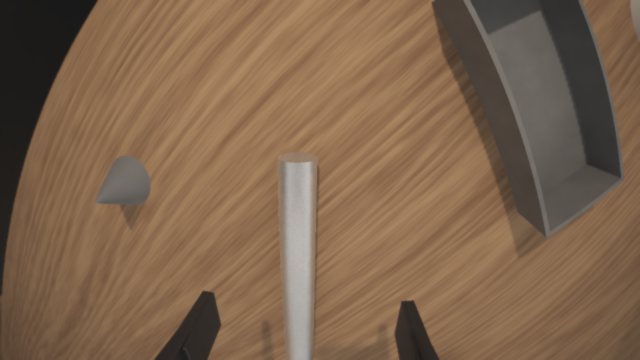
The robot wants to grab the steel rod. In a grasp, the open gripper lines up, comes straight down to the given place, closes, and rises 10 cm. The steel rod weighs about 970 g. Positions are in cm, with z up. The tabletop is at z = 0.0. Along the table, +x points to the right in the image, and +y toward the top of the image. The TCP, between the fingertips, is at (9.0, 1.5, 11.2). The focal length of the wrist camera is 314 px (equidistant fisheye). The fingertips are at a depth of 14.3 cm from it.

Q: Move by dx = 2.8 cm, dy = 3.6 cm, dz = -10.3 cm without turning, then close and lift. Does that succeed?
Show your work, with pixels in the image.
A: Open fingertips: (293, 177) and (415, 180)
Their height above the table: 1.0 cm
Way in: a finger hits the steel rod at (290, 201).
Answer: No
